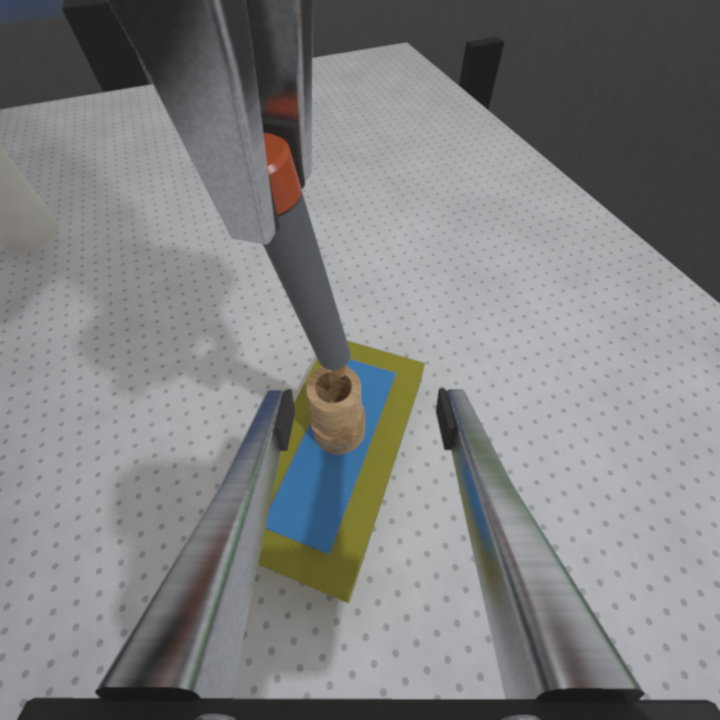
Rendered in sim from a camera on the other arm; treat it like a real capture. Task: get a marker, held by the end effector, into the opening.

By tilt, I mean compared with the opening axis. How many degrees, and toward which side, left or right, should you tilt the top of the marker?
7 degrees, right
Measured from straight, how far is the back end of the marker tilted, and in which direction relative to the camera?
6°, toward the camera
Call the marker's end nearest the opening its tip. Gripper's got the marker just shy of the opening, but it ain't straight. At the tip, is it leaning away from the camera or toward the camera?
Away
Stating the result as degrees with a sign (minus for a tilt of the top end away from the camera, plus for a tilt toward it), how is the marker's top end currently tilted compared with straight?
+6°
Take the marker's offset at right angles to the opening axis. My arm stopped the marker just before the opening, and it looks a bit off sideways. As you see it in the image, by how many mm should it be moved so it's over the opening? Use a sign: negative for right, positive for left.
+5.3 mm
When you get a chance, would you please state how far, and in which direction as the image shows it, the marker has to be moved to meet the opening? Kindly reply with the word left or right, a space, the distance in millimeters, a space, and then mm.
left 5.3 mm
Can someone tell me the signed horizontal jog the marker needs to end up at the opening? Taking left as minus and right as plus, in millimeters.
-5.3 mm
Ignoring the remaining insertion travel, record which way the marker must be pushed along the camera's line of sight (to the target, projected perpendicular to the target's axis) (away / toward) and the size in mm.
Away, 2.4 mm
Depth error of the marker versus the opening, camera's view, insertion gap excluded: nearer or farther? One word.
nearer
